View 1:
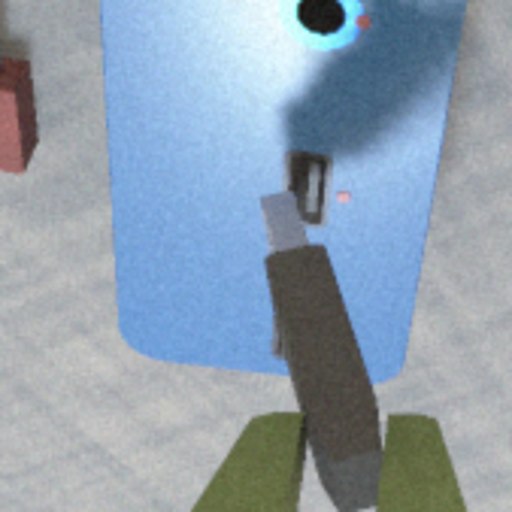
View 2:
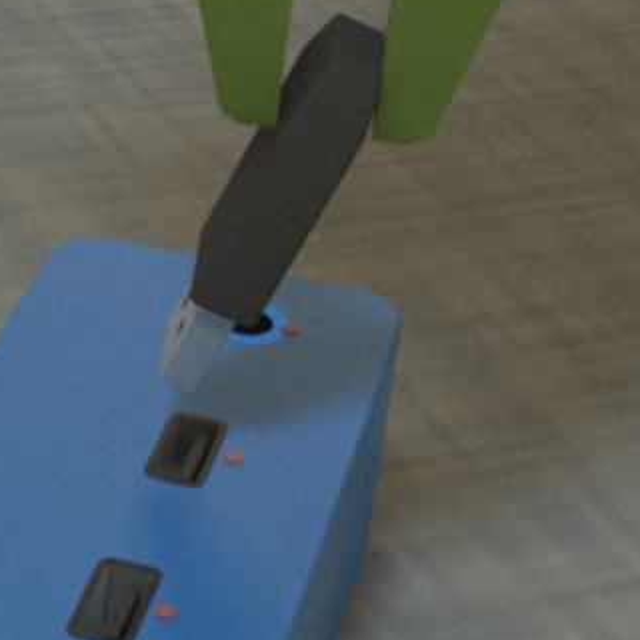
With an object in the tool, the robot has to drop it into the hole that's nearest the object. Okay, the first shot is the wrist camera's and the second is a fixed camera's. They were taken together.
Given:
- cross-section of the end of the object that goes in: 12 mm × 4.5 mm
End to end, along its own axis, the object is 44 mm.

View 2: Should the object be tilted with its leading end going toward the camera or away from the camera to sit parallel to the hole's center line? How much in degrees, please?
toward, 4 degrees

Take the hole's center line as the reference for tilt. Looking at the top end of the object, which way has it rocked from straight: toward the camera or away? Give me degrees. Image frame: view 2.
Toward the camera, 4°

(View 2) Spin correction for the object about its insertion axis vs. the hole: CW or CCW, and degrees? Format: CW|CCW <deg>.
CW 9

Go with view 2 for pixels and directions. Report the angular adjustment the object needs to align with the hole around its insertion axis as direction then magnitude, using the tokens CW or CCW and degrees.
CW 9

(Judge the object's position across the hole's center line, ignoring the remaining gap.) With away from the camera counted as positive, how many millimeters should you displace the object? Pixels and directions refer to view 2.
-2.9 mm

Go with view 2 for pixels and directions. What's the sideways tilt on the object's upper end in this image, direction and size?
Right, 20°

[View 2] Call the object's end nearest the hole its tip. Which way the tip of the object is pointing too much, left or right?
It points too much to the left.

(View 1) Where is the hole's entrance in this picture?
(306, 190)

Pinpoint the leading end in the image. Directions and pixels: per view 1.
(280, 223)

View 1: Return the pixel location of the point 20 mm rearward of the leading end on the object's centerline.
(313, 330)

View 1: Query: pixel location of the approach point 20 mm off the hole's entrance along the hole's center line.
(286, 288)

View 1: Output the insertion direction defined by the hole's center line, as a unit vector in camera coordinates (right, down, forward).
[-0.01, -0.70, 0.72]

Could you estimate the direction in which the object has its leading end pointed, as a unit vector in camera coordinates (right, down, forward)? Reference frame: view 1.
[-0.34, -0.70, 0.62]

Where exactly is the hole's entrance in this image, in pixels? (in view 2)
(187, 449)

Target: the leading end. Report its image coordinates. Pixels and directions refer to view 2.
(180, 358)

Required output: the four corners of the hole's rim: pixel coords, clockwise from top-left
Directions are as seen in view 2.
(178, 416), (222, 425), (195, 483), (150, 473)

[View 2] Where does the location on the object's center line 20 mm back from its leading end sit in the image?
(257, 225)

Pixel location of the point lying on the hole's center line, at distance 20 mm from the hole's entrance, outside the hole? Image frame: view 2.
(203, 298)

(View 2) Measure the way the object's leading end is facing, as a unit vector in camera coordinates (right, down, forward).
[-0.38, 0.74, 0.55]

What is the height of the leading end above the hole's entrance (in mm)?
10.2 mm

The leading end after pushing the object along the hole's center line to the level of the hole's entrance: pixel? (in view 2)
(172, 433)

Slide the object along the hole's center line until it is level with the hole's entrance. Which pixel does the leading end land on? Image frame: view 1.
(290, 175)

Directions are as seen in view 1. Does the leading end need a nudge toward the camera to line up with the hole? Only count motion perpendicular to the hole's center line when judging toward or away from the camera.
no

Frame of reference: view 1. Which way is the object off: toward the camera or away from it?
Toward the camera, 2.2 mm.
